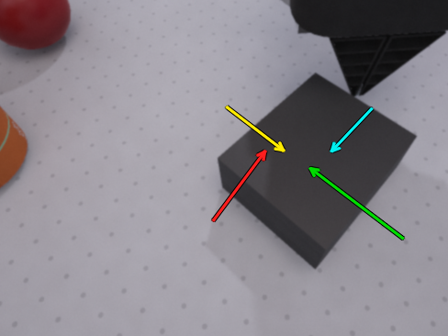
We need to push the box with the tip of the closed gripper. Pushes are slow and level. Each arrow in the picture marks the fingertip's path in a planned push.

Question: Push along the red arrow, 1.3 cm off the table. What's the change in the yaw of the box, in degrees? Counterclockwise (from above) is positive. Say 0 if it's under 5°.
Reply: -33
